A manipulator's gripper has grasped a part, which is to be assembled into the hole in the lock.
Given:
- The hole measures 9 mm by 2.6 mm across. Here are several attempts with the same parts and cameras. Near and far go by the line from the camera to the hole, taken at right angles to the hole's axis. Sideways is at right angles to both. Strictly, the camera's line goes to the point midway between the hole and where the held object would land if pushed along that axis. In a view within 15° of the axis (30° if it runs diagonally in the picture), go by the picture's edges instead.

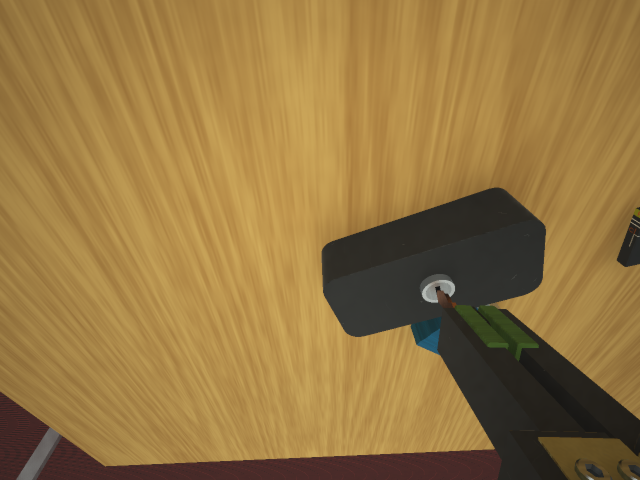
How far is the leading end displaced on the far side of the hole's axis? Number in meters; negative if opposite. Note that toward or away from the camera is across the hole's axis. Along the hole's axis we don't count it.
-0.0001

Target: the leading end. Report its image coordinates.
(438, 292)

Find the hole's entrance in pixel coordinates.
(438, 291)

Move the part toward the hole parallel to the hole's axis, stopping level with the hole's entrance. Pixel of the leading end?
(438, 291)

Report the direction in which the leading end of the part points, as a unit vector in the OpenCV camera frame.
[0.02, -0.27, 0.96]

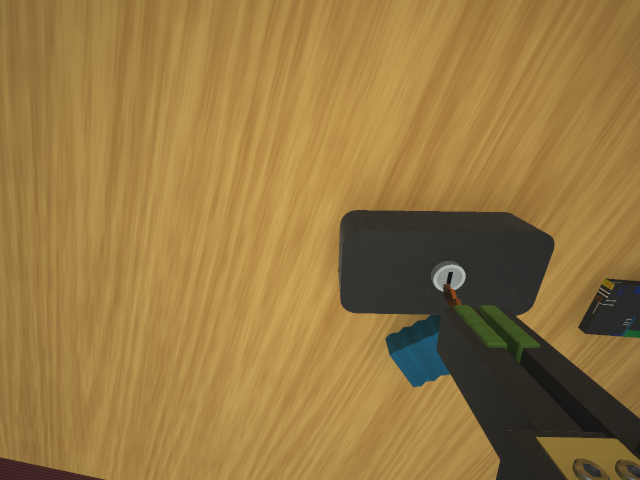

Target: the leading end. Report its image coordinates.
(445, 286)

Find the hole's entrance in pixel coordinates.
(449, 278)

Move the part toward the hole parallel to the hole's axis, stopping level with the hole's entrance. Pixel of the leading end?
(440, 278)

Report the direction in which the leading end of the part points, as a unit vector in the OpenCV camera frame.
[0.09, -0.37, 0.93]

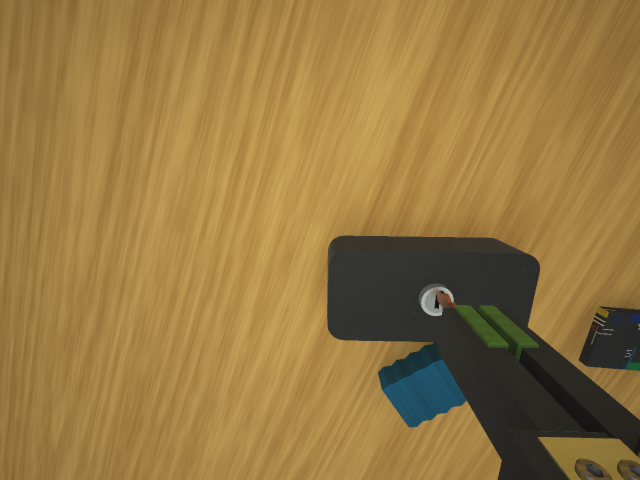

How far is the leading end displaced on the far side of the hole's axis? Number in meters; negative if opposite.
-0.0050

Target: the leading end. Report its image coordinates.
(438, 292)

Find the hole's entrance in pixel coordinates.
(437, 301)

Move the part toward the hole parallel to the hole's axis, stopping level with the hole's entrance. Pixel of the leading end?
(438, 291)

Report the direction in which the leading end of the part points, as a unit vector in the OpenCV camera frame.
[0.02, -0.27, 0.96]

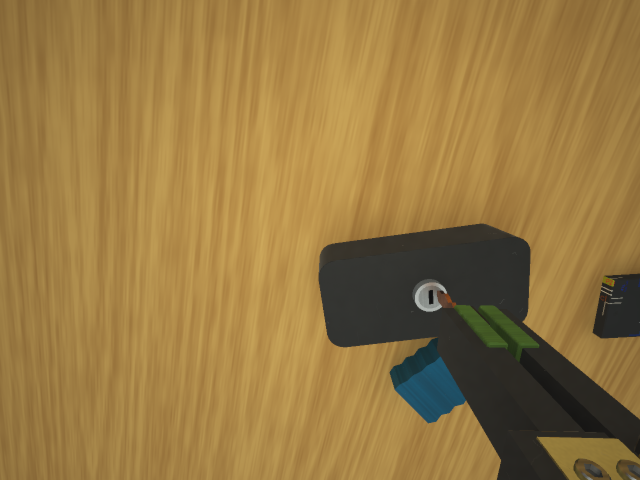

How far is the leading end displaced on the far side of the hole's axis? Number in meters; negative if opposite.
-0.0006

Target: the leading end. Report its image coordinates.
(438, 292)

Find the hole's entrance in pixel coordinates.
(430, 297)

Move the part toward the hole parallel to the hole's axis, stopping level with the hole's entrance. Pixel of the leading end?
(437, 291)

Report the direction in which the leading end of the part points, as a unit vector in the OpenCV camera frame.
[0.02, -0.27, 0.96]

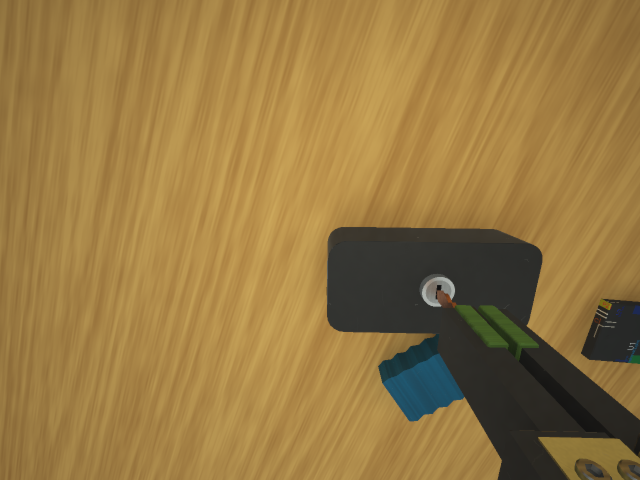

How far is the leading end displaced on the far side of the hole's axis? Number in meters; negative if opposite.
0.0000

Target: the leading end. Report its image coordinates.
(438, 292)

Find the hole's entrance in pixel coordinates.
(438, 292)

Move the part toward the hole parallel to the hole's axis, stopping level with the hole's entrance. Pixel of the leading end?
(438, 292)

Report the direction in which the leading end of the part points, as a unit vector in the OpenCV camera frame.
[0.02, -0.27, 0.96]

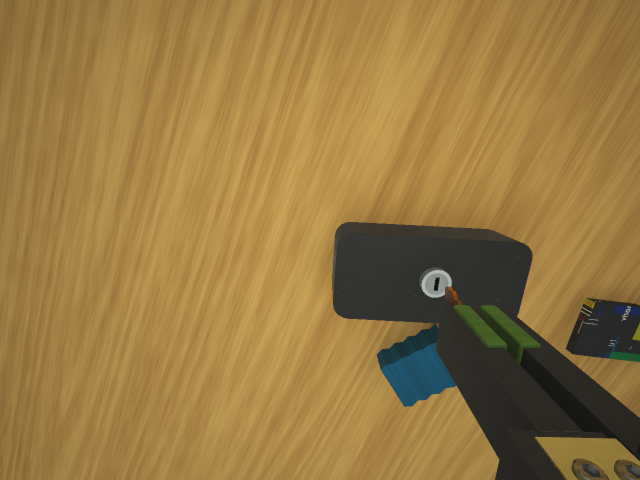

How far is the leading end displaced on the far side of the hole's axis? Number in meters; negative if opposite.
-0.0034

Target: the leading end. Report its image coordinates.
(447, 288)

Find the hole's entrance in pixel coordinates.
(436, 284)

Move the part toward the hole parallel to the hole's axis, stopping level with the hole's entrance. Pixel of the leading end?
(436, 277)

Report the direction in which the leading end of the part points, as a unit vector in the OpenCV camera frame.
[0.12, -0.33, 0.94]

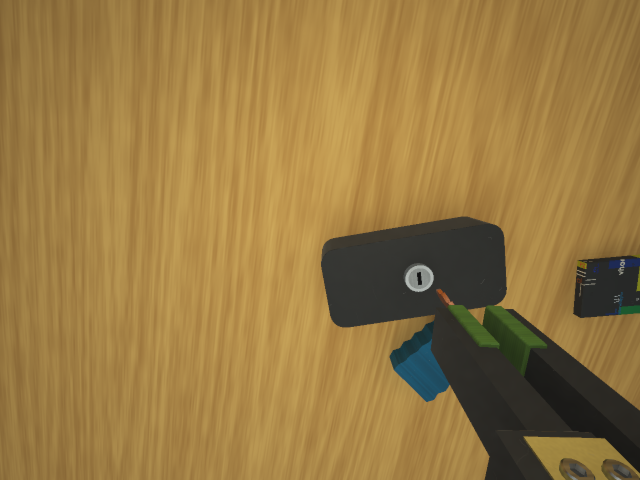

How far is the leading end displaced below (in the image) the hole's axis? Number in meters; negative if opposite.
-0.0027

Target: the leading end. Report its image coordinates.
(438, 291)

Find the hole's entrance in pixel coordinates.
(419, 278)

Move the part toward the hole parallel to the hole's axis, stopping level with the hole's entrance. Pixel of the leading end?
(422, 274)

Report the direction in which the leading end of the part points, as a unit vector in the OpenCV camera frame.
[0.00, -0.29, 0.96]

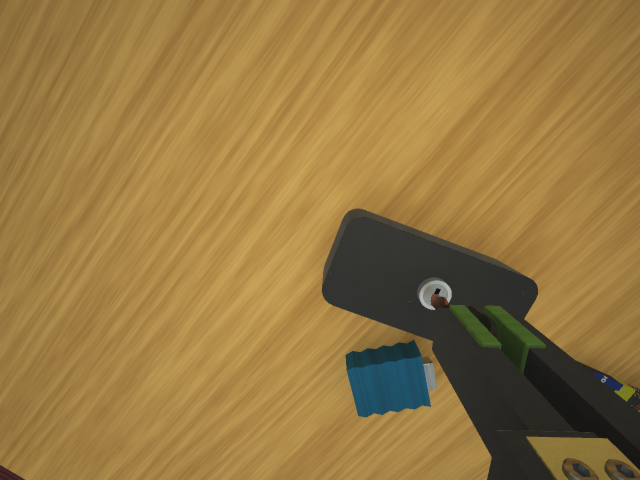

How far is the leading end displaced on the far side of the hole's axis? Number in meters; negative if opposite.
-0.0024

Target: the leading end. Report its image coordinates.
(433, 296)

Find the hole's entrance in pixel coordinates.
(435, 295)

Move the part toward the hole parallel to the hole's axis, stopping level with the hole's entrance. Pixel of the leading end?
(431, 293)

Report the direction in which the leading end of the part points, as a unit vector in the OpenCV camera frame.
[-0.05, -0.20, 0.98]
